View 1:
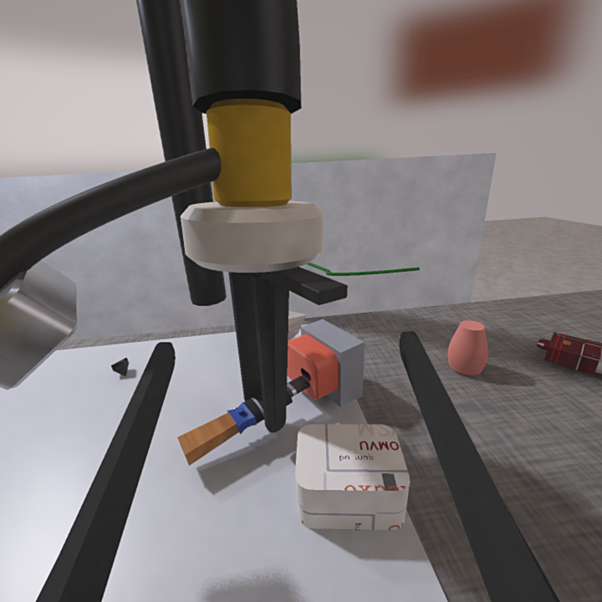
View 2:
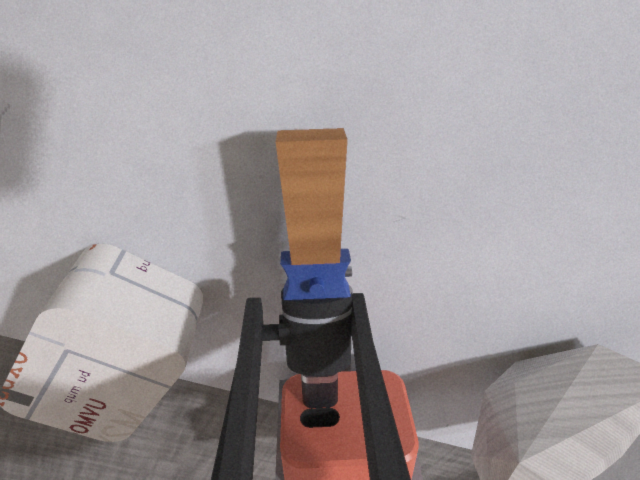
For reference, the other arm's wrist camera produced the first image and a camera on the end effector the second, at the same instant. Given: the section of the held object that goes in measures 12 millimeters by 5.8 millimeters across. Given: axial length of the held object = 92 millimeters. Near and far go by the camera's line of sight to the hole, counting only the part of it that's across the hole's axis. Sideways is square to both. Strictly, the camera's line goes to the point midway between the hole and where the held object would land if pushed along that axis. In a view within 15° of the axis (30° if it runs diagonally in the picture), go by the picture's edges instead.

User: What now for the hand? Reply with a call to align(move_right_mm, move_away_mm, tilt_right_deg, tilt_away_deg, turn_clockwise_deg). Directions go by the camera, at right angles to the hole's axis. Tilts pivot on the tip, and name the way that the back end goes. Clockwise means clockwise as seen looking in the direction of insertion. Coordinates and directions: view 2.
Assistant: align(-0.4, -5.8, 0, -5, 0)
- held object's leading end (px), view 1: [305, 381]
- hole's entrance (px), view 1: [305, 374]
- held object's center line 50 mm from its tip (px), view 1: [244, 415]
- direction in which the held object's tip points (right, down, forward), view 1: [0.82, -0.33, 0.47]
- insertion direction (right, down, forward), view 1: [0.82, -0.25, 0.51]
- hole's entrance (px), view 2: [319, 417]
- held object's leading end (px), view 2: [320, 401]
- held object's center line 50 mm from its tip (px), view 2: [316, 280]
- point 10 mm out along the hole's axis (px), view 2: [319, 399]
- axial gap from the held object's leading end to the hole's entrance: 0.4 mm
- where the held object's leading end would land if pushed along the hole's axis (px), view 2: [320, 401]
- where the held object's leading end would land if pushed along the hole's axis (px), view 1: [305, 380]
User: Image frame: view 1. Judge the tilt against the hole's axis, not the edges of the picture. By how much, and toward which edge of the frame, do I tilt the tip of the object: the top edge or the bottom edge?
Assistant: 4° toward the bottom edge
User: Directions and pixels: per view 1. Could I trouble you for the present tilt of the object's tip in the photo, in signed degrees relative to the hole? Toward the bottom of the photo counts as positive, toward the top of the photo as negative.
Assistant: -4°
